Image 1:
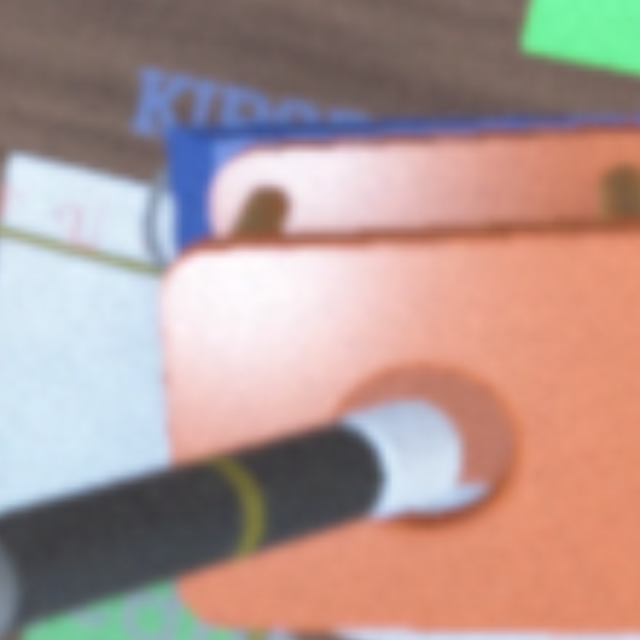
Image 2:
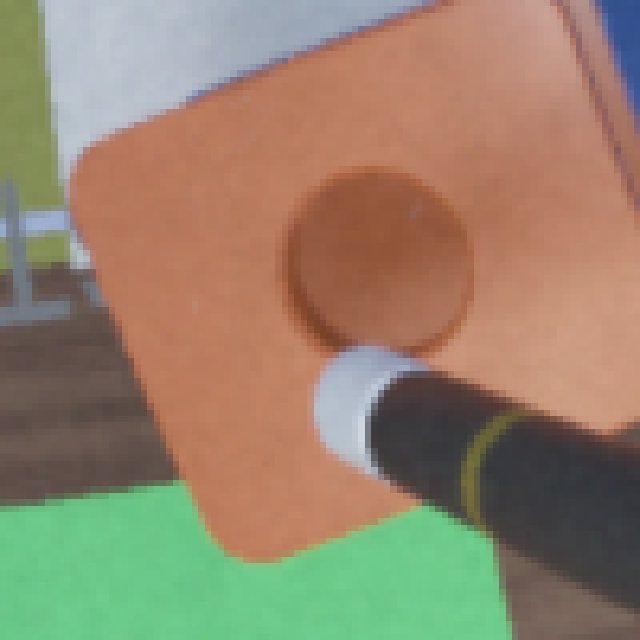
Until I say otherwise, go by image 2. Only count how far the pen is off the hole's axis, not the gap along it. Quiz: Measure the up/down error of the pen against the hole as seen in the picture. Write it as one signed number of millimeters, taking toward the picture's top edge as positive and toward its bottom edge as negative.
-6.0 mm

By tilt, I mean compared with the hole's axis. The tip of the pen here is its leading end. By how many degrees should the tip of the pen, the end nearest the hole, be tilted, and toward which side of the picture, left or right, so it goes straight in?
30.4° to the right

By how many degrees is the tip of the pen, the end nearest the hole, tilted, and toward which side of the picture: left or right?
30.4° to the left

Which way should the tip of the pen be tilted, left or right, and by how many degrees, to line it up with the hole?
Right, 30.4 degrees

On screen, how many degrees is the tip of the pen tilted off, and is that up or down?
2.2°, down

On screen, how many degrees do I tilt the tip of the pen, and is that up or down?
2.2°, up

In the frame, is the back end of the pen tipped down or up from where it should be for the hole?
up

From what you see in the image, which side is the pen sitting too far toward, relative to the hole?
The right

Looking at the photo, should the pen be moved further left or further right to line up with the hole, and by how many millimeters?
Further left, 1.2 mm
